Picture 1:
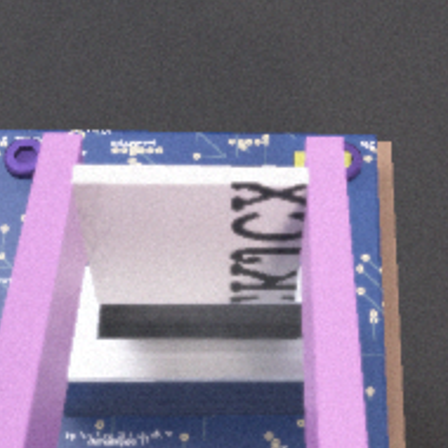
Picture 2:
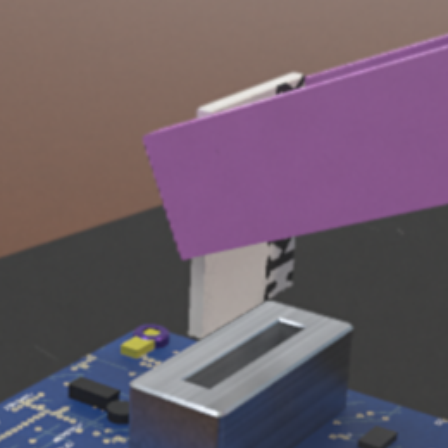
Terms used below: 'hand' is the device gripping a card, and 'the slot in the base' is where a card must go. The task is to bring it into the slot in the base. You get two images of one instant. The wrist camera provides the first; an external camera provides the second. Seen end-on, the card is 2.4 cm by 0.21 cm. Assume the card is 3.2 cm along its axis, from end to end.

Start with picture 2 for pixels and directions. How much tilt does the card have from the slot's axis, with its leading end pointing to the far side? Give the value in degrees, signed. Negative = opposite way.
0.1

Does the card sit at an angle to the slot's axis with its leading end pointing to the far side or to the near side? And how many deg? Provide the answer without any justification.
0.1° to the far side

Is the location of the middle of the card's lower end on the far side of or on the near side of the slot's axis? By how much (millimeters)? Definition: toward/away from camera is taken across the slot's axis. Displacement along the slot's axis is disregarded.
0.5 mm to the near side

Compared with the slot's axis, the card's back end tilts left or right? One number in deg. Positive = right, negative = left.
0.0
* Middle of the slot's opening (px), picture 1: (204, 320)
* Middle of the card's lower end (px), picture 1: (196, 295)
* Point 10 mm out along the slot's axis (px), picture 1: (203, 289)
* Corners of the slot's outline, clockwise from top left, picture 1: (99, 303), (308, 303), (309, 337), (97, 337)
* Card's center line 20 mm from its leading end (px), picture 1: (193, 224)
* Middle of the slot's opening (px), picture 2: (246, 352)
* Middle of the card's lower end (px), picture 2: (242, 309)
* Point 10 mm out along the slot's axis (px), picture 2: (250, 287)
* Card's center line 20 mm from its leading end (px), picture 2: (249, 175)
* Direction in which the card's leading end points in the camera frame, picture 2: [-0.01, 0.93, 0.36]
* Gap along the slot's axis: 6.8 mm
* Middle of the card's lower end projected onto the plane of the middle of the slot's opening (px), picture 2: (240, 353)
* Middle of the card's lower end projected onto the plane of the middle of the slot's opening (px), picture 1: (197, 316)

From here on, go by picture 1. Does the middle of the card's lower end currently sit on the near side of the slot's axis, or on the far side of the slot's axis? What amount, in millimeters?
0.6 mm to the far side

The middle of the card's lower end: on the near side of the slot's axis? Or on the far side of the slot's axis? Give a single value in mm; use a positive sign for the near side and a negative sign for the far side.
-0.6
